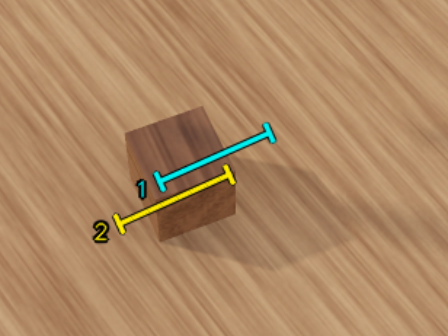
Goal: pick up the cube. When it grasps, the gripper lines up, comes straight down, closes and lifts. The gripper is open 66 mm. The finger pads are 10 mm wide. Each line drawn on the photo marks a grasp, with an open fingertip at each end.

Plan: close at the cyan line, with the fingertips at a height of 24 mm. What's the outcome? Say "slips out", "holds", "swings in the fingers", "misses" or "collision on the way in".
collision on the way in
